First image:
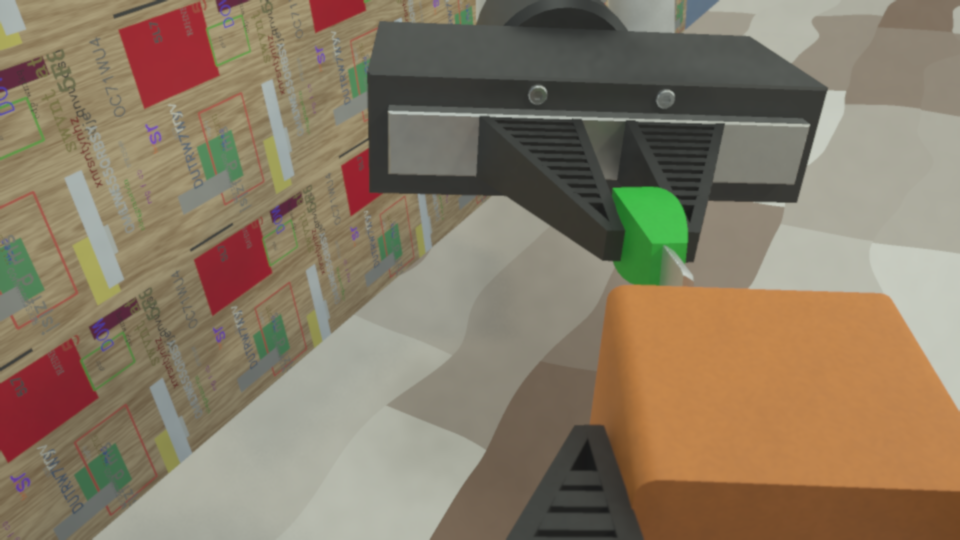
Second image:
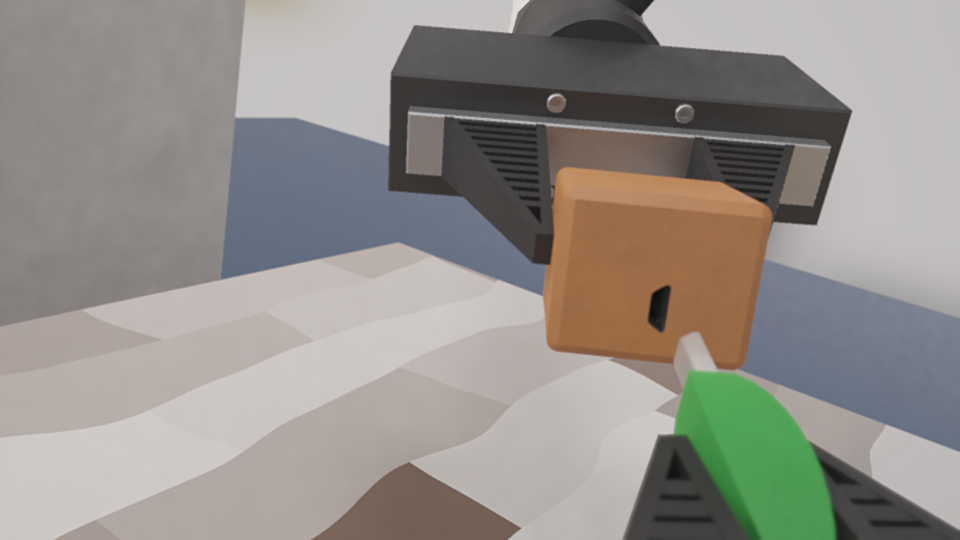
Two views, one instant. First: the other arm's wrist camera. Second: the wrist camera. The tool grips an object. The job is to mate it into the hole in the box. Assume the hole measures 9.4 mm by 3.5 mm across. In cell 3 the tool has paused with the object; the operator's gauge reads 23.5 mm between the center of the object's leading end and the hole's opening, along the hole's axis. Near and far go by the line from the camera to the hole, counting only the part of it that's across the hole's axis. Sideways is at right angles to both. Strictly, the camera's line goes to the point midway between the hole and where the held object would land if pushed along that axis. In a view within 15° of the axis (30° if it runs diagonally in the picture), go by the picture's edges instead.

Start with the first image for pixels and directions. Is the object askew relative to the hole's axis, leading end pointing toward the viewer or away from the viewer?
Toward
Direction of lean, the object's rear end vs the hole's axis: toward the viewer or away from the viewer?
Away
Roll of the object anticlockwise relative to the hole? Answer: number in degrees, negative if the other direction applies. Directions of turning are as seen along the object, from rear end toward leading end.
-1
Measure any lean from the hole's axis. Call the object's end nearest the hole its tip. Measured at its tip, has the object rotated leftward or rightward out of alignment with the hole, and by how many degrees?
Rightward, 10°
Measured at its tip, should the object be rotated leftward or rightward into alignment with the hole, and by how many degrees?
Leftward, 10°
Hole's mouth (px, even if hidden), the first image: (713, 389)
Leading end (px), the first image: (687, 292)
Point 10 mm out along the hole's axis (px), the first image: (701, 344)
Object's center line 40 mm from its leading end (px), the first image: (633, 217)
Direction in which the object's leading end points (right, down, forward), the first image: [0.06, 0.39, -0.92]
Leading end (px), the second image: (683, 349)
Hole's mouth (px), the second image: (658, 308)
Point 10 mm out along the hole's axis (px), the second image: (668, 324)
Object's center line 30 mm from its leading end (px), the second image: (742, 483)
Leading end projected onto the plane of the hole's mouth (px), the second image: (658, 308)
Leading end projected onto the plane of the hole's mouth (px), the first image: (713, 389)
